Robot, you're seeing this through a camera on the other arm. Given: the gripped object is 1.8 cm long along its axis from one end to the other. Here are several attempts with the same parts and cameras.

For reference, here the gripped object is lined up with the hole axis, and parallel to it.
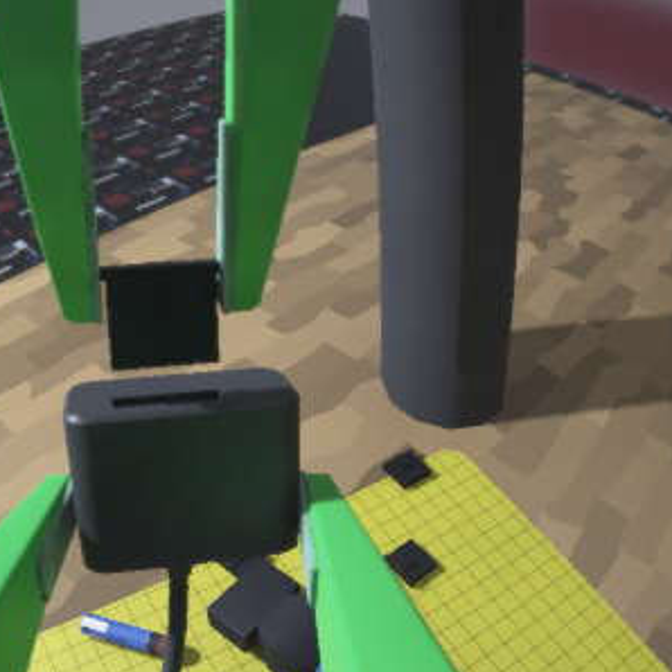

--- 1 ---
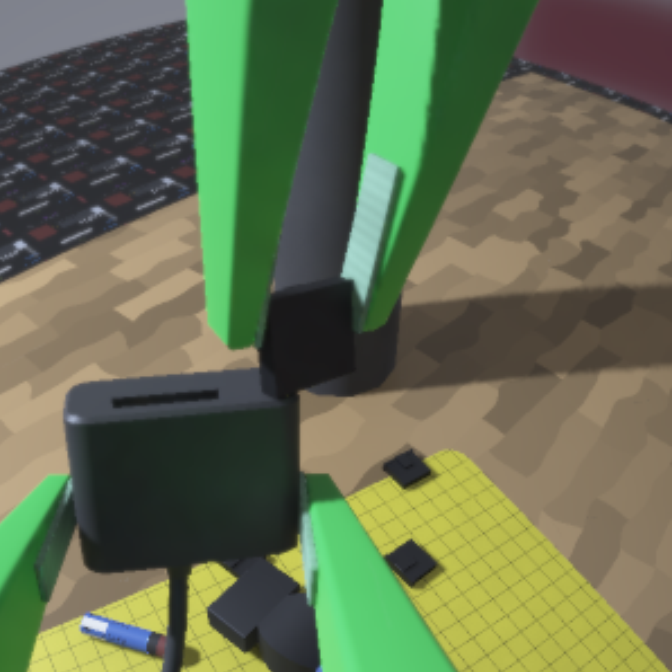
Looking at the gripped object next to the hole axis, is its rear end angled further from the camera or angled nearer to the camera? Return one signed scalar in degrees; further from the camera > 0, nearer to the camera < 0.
-0.6

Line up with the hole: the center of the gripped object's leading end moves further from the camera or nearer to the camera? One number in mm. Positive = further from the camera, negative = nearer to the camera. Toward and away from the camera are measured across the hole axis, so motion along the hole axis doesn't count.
-3.5

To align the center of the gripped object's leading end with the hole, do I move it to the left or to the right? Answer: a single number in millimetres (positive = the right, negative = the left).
-26.2

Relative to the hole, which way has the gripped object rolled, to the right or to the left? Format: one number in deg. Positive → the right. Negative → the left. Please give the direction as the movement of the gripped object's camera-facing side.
23.7
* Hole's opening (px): (166, 398)
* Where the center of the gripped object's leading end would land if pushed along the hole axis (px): (310, 388)

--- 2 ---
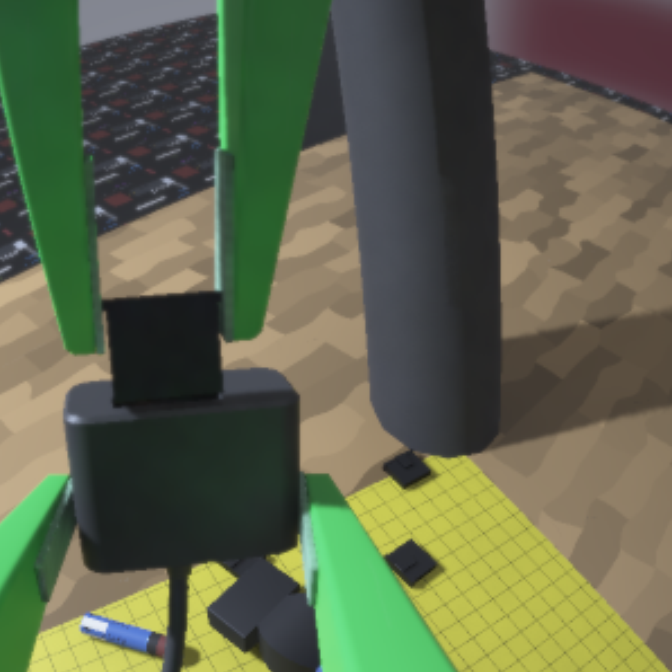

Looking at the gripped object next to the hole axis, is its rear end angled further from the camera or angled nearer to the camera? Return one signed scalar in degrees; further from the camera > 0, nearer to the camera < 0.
9.6

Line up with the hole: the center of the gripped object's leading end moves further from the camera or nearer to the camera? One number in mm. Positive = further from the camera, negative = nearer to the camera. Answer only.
3.6

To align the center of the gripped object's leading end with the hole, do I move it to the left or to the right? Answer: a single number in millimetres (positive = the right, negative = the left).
-0.3

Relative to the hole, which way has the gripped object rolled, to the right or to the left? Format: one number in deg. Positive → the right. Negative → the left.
2.2
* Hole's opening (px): (166, 398)
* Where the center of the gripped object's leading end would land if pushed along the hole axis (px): (168, 405)

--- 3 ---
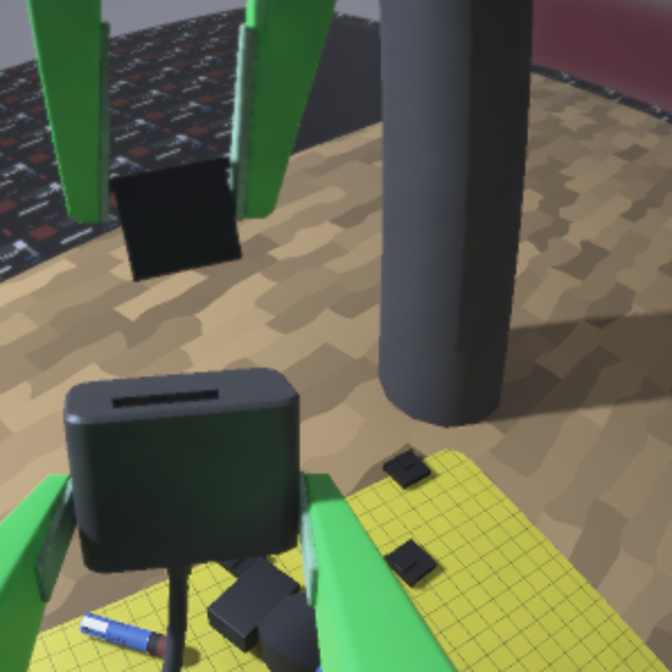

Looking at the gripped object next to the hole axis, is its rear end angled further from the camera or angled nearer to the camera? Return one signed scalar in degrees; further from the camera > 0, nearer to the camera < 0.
-1.1

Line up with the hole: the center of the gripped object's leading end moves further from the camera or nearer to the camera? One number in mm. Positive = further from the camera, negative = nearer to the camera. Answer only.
-1.0

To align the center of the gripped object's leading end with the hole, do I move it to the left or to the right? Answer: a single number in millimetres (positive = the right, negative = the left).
-4.7

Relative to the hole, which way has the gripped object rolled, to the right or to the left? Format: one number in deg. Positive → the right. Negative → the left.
0.0
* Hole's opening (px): (166, 398)
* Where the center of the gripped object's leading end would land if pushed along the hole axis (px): (192, 395)

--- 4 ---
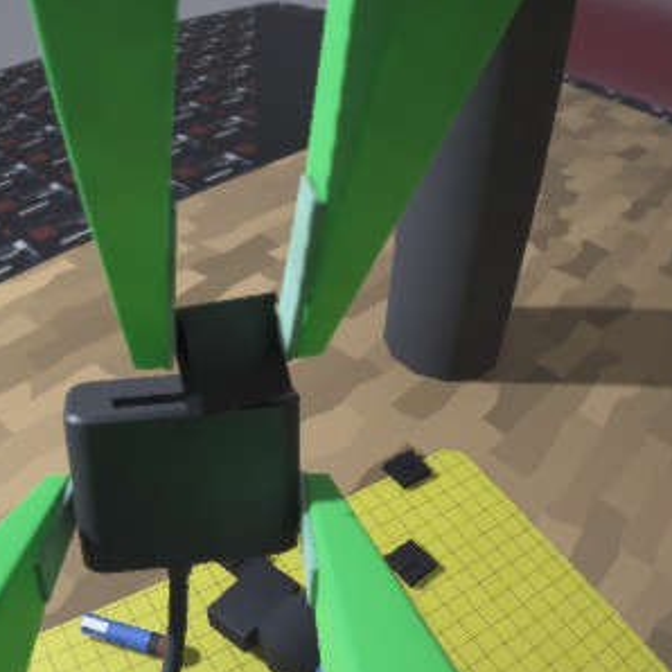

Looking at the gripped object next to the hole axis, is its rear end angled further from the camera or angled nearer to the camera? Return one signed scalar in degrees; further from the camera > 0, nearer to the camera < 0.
16.1

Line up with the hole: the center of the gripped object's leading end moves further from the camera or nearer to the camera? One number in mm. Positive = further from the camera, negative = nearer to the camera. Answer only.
8.4

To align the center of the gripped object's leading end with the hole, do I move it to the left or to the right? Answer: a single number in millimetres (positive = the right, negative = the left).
-13.2

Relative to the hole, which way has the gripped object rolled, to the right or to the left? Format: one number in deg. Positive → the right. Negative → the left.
27.2
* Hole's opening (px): (166, 398)
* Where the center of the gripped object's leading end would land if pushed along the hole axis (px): (243, 412)
